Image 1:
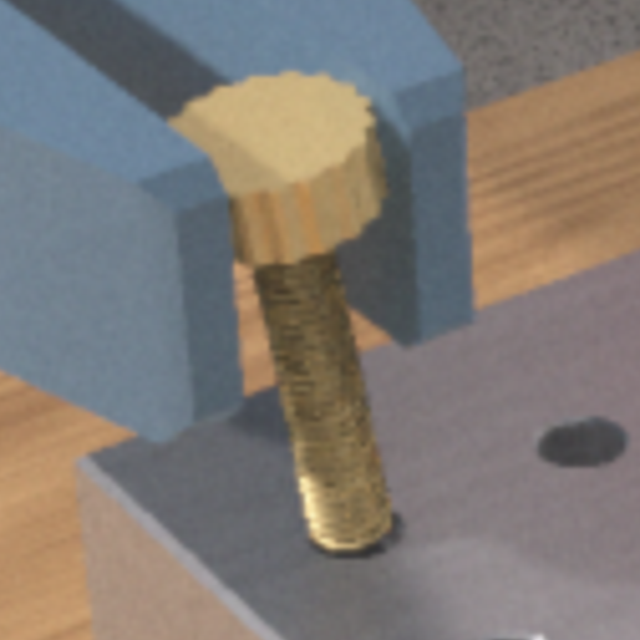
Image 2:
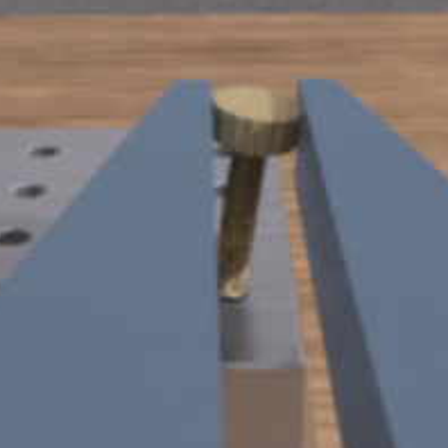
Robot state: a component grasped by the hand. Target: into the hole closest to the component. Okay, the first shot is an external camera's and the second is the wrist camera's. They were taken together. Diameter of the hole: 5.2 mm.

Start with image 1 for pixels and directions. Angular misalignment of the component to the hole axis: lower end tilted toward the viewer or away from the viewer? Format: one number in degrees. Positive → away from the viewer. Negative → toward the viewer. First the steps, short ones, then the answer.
If it were straight, the component would be seen about 56° from end-on
It's seen about 52° from end-on
Its back end leans 56 - 52 = 4° toward the viewer, so its lower end points away from the viewer
So: 4
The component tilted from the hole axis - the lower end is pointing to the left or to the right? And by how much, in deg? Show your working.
Lower end at [352, 524]
20 mm back along its center line: [289, 244]
If it were straight, that would be at [332, 225]
The difference has a component of 44.0 px to the left
At about 18.09 px/mm, that's 44.0 / 18.09 = 2.4 mm
Its back end leans asin(2.4 / 20) = 7° that way, so its lower end points to the right
So: Right, 7°
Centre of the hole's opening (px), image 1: [354, 530]
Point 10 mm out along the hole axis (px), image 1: [345, 385]
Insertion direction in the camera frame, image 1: [0.06, 0.85, 0.52]
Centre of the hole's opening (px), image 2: [226, 291]
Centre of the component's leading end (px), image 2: [227, 288]
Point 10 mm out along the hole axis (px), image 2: [226, 226]
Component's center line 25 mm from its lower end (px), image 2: [254, 120]
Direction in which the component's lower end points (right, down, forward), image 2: [-0.14, 0.91, 0.39]
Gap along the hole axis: 0.5 mm
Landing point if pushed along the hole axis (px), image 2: [227, 291]
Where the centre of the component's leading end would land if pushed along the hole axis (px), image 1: [353, 530]
